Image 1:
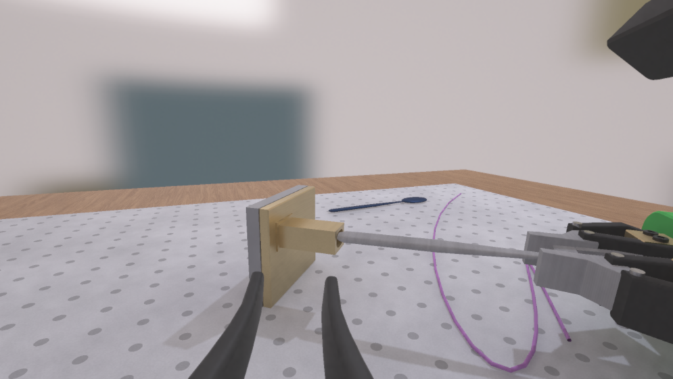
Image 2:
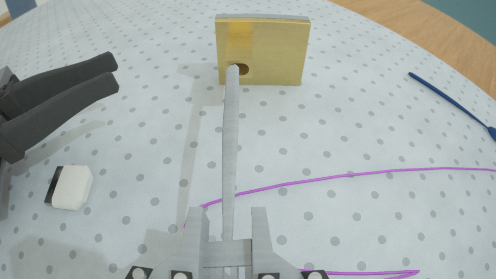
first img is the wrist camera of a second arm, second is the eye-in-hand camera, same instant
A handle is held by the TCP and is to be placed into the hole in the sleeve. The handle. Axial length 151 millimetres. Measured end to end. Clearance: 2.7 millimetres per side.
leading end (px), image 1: [338, 236]
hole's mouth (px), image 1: [339, 238]
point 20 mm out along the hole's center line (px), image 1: [372, 242]
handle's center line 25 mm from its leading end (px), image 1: [380, 240]
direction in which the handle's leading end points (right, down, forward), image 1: [-0.96, -0.05, 0.27]
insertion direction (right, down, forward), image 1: [-0.96, -0.07, 0.28]
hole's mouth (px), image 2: [238, 69]
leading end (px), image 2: [233, 66]
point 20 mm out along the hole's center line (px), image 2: [238, 88]
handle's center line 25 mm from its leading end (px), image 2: [232, 89]
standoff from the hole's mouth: 0.2 mm
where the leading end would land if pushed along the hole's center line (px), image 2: [233, 66]
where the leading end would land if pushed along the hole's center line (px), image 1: [338, 236]
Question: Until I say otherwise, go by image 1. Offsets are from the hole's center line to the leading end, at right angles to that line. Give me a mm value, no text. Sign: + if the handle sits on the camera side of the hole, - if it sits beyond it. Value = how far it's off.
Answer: 4.4
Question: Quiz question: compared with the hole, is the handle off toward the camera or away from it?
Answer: Toward it
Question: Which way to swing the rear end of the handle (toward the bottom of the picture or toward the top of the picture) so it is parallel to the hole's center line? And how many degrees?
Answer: down, 1 deg
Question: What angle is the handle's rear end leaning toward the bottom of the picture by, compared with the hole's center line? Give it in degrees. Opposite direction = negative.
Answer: -1
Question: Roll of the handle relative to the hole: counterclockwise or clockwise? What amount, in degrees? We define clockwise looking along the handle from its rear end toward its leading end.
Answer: counterclockwise, 16 deg
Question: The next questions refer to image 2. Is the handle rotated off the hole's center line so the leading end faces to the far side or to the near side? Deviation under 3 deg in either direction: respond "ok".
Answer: ok
